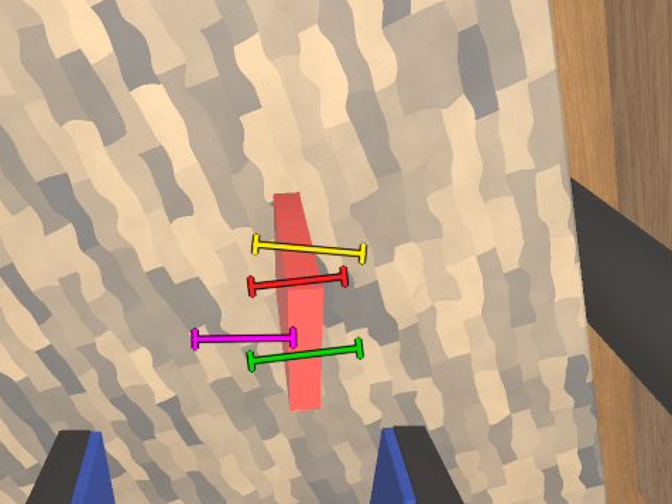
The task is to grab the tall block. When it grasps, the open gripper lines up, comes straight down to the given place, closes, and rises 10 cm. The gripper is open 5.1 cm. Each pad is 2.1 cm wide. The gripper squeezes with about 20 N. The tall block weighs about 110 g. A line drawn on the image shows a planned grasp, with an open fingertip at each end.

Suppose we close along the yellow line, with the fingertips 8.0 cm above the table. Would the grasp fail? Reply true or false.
false
